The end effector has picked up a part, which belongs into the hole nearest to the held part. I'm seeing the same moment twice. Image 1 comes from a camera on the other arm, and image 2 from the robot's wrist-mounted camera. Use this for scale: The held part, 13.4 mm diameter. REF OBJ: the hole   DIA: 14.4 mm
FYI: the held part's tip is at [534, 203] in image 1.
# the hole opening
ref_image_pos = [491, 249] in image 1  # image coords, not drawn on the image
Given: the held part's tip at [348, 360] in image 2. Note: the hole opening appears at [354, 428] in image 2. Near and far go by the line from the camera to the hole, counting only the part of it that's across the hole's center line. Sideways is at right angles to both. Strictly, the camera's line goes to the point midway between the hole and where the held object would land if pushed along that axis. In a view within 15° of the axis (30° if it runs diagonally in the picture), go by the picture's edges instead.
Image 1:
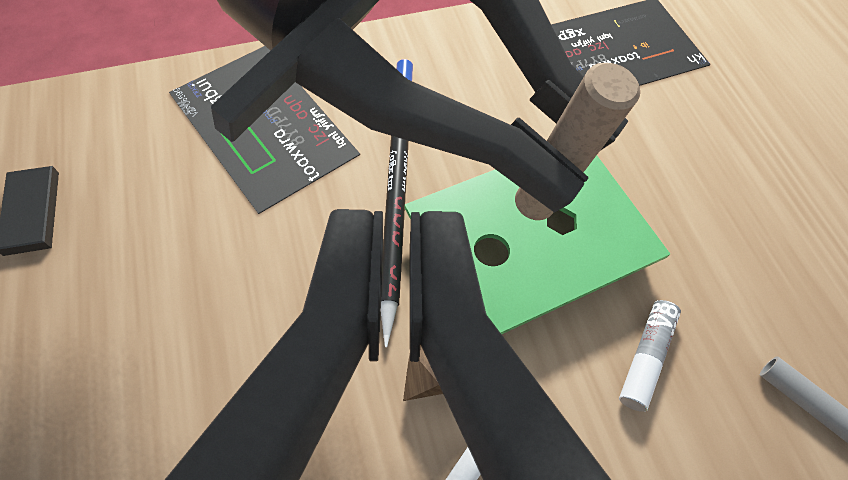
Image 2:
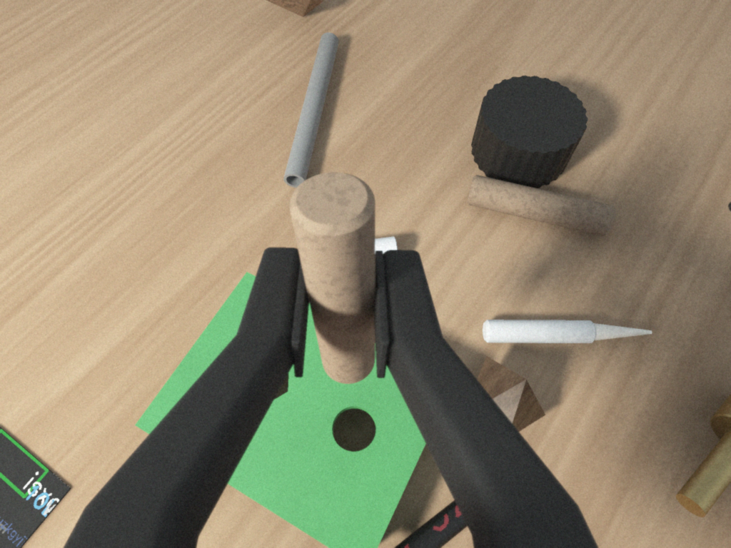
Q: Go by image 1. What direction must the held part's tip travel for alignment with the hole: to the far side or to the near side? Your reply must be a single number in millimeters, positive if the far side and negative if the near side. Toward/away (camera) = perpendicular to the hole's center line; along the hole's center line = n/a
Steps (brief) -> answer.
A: Lower end at [534, 203], hole at [491, 249]
Gap along the axis ≈ 44.1 mm
Pushed straight in, it lands at [511, 262]
Its miss has a component of 5.8 px to the near side
Scale that way ≈ 2.24 px/mm
Offset = 5.8 / 2.24 = 2.6 mm
Final answer: +2.6

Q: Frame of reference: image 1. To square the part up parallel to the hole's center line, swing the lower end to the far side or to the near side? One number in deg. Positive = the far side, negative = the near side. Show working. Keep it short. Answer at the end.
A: If it were straight, the part would be seen about 34° from end-on
It's seen about 33° from end-on
Its rear end leans 34 - 33 = 1° to the near side, so its lower end points to the far side
Final answer: -1

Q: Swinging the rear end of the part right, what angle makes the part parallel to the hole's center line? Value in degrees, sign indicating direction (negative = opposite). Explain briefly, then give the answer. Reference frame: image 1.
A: Lower end at [534, 203]
50 mm back along its center line: [596, 109]
If it were straight, that would be at [574, 96]
The difference has a component of 24.6 px right
At about 4.13 px/mm, that's 24.6 / 4.13 = 6.0 mm
Its rear end leans asin(6.0 / 50) = 7° that way, so its lower end points left
Final answer: -7

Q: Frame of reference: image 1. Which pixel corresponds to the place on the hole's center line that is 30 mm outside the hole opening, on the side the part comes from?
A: [503, 210]

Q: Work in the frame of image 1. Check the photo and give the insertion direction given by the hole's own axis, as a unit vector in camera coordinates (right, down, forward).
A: [-0.03, 0.47, 0.88]

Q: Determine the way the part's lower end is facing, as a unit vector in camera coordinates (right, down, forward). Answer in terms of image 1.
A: [-0.13, 0.40, 0.91]

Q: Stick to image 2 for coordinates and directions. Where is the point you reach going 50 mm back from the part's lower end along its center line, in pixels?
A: [336, 238]

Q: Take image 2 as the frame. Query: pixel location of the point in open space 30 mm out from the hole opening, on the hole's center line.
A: [350, 408]

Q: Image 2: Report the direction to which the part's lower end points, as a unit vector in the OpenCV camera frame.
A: [0.02, 0.56, 0.83]

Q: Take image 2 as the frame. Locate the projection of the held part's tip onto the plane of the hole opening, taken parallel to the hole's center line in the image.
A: [354, 400]
